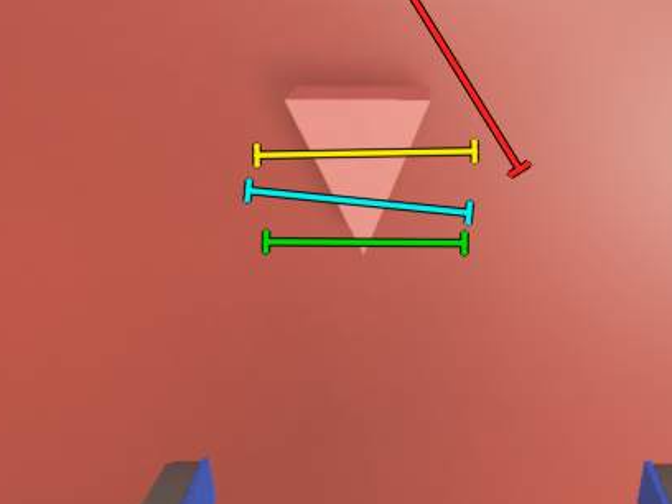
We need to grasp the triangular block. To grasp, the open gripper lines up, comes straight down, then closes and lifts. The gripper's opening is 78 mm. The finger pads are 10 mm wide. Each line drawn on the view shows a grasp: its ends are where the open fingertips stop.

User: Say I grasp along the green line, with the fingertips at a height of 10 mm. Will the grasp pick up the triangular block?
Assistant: Yes.
